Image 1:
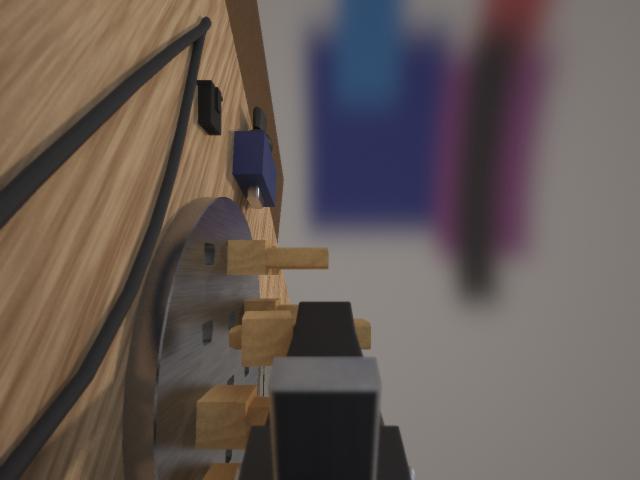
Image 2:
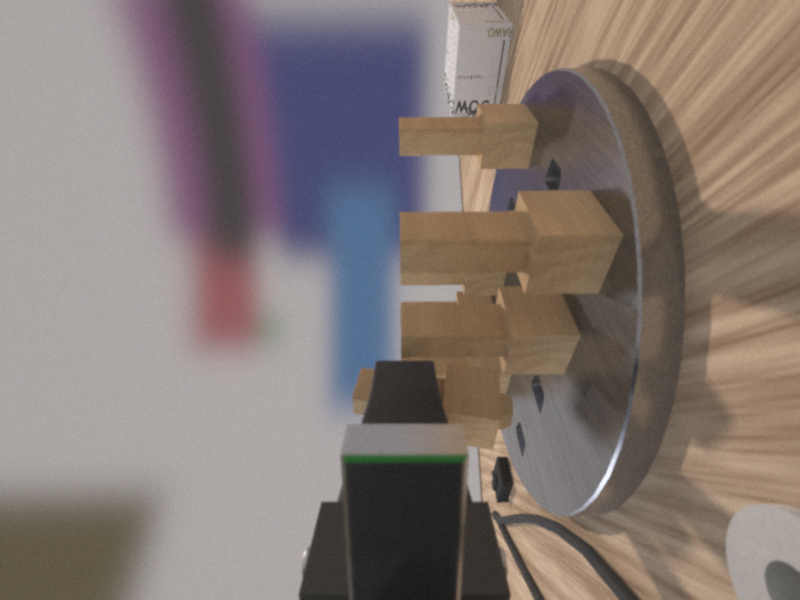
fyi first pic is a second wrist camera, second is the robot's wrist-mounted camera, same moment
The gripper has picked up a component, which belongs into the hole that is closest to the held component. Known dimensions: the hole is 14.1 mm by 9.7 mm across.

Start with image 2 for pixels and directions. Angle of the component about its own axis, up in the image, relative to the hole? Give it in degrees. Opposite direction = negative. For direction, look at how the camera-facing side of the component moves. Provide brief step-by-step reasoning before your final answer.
Across its tip, its midline runs from x=511, y=400 to x=512, y=421
Matched to the hole, that would run from x=511, y=400 to x=511, y=422
So it's rolled about 2° up in the image
Answer: 2
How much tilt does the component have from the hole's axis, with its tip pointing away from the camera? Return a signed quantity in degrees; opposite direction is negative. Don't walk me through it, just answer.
-6
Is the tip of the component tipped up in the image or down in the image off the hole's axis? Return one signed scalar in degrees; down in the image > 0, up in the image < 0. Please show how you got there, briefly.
Tip at x=511, y=411
50 mm back along its center line: x=378, y=393
If it were straight, that would be at x=375, y=412
The difference has a component of 19.4 px up in the image
At about 2.76 px/mm, that's 19.4 / 2.76 = 7.0 mm
Its back end leans asin(7.0 / 50) = 8° that way, so its tip points down in the image
Answer: 8
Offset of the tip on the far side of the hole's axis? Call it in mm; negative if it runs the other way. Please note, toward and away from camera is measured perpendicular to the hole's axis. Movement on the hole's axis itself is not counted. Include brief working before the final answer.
Image 2: tip at x=511, y=411, hole at x=538, y=391
Image 1: tip at x=229, y=337, hole at x=207, y=333
Let g be the gap along the axis, d the offset away from image 2's camera, and s the offset downward in image 2
s ≈ 6.9 mm
In image 2 it looks 9.8 mm out along the axis: 0.95 g + 0.31 d - 0.01 s = 9.8
In image 1 it looks 1.8 mm across the axis (down is positive): -0.91 d - 0.42 s = 1.8
Solving: g = 12.1 mm, d = -5.2 mm
Answer: -5.2
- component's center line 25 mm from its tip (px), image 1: x=290, y=335
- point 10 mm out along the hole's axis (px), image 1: x=230, y=333
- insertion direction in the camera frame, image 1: [-1.00, 0.00, 0.01]
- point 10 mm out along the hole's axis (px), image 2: x=512, y=391
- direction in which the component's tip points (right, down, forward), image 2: [0.99, 0.10, -0.12]
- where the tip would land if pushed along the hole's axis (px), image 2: x=544, y=410
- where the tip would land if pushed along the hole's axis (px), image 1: x=200, y=337
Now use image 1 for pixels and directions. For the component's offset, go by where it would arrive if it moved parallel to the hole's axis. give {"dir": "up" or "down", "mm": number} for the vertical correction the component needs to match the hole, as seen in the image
{"dir": "up", "mm": 1.8}
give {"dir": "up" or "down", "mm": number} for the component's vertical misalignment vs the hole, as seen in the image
{"dir": "down", "mm": 1.8}
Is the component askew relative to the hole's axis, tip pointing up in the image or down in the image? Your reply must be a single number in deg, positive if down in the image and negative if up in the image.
2
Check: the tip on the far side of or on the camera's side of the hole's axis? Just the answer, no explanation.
camera's side
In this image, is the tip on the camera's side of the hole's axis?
yes
